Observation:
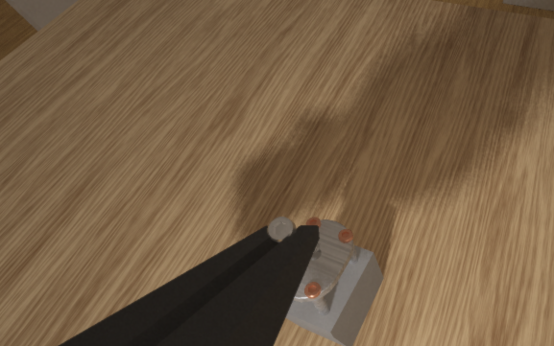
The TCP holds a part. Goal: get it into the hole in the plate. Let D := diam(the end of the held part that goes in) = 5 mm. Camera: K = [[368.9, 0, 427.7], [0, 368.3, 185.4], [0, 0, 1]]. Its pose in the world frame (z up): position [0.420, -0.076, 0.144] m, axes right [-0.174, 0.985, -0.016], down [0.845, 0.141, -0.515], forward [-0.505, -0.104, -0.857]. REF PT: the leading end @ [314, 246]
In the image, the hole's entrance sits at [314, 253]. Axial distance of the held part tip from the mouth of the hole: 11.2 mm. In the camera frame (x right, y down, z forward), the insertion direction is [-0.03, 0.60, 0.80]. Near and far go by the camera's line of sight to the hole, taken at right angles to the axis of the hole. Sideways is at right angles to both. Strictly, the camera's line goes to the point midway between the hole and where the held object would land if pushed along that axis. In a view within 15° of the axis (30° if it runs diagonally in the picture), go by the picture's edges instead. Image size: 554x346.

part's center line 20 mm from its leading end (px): [297, 237]
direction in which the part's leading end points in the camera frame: [0.00, 0.31, 0.95]
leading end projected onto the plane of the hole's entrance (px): [320, 259]
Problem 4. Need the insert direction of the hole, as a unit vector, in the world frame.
[0.11, -0.02, -0.99]
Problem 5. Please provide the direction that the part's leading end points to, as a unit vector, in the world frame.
[-0.22, -0.05, -0.97]
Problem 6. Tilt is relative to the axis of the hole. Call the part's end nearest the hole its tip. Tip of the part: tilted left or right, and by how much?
Right by 11°
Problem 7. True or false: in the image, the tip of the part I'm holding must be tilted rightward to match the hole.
False
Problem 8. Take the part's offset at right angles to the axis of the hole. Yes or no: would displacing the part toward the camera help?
No
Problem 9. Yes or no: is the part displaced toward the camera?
Yes
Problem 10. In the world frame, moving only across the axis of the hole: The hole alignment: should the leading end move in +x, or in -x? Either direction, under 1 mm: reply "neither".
-x
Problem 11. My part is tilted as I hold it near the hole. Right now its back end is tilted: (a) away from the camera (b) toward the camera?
b
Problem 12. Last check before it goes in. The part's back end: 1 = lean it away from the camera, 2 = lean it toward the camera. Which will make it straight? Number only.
1
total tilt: 19°
